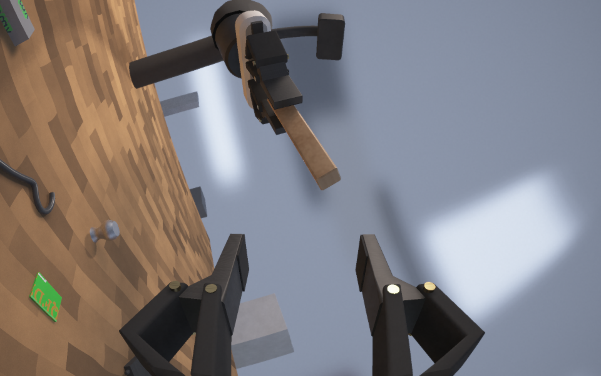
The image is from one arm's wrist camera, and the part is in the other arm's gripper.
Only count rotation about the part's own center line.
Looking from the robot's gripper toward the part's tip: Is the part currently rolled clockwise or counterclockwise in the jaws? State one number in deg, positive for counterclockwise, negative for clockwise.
-20

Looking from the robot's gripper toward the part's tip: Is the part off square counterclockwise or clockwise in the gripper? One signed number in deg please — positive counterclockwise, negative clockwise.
-20

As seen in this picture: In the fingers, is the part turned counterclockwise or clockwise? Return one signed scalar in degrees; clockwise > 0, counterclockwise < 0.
-20
